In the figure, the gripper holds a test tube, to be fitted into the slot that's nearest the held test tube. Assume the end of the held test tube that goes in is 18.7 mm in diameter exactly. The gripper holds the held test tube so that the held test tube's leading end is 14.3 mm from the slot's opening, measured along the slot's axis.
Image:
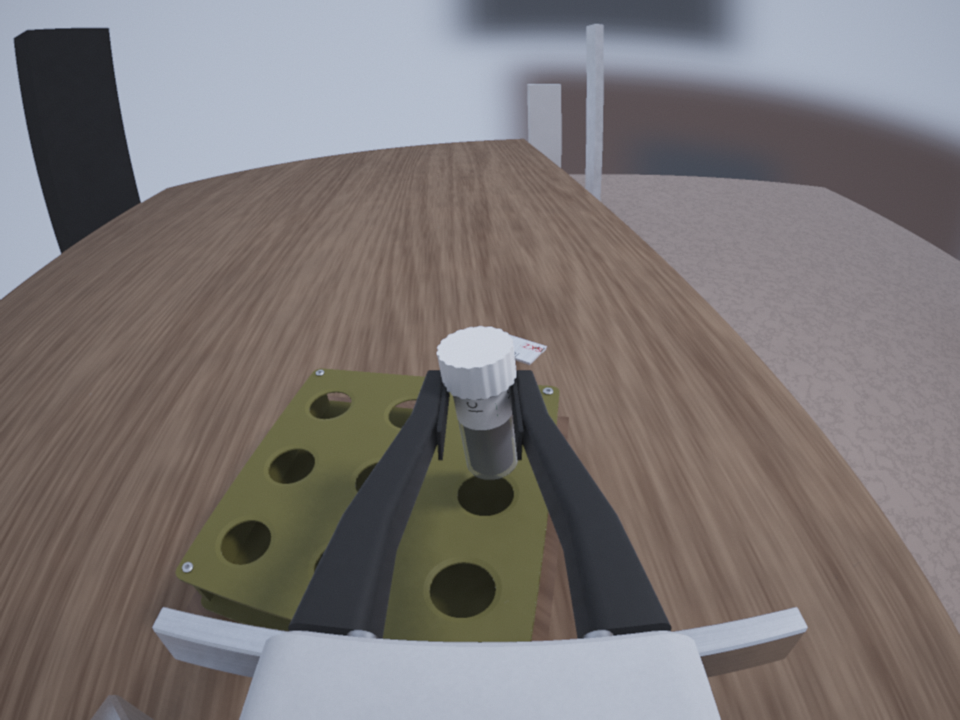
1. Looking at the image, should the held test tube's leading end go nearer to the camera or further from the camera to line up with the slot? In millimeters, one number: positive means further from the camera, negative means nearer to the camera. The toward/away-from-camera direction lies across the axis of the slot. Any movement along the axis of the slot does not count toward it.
-2.2
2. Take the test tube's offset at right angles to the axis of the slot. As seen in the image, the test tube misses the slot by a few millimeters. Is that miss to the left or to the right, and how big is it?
To the right, 3.1 mm
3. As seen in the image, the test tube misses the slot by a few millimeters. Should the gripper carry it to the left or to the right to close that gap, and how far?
To the left, 3.1 mm
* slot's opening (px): (485, 492)
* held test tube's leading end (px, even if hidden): (492, 462)
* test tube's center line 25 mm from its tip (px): (484, 410)
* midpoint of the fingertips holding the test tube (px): (479, 383)
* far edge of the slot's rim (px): (484, 472)
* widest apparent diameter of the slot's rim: 57 px
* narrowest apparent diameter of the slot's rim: 42 px
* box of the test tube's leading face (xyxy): [469, 446, 515, 479]
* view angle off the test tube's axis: 44°
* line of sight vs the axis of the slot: 41°
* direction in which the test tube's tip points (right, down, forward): [0.12, 0.82, 0.55]
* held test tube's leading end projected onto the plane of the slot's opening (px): (493, 488)
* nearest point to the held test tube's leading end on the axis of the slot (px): (484, 467)
